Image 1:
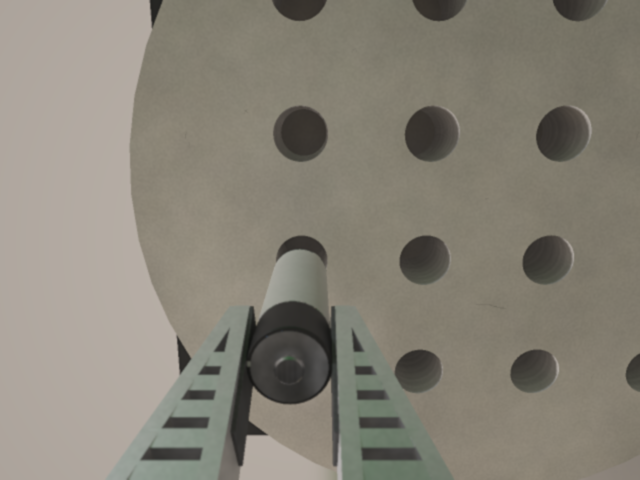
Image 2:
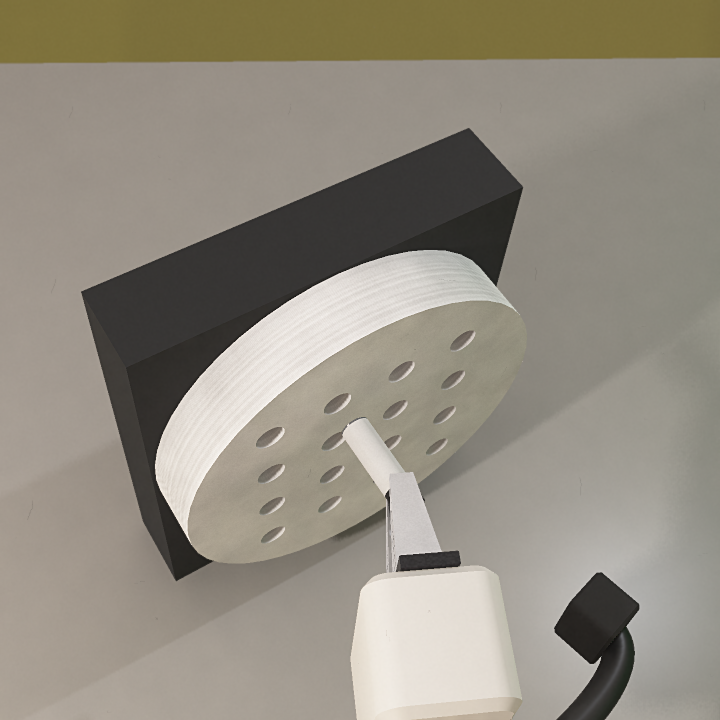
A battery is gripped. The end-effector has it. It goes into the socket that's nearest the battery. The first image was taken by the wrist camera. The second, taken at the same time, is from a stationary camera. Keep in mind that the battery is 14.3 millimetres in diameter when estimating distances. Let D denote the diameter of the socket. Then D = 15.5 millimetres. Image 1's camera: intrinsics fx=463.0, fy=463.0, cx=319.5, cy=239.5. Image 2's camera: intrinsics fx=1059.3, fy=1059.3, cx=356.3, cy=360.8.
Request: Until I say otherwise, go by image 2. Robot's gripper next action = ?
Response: It's lined up and straight, so slide it straight in.
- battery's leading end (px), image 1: [300, 274]
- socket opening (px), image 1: [301, 260]
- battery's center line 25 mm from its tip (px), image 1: [296, 309]
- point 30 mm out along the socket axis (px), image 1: [297, 296]
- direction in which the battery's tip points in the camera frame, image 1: [-0.01, -0.24, 0.97]
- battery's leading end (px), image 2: [354, 426]
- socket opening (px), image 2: [337, 404]
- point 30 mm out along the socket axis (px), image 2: [370, 451]
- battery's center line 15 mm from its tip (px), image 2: [370, 450]
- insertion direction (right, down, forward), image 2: [-0.53, -0.73, 0.44]
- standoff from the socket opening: 14.4 mm
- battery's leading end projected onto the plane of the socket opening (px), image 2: [338, 403]
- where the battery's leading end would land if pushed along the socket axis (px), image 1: [301, 259]
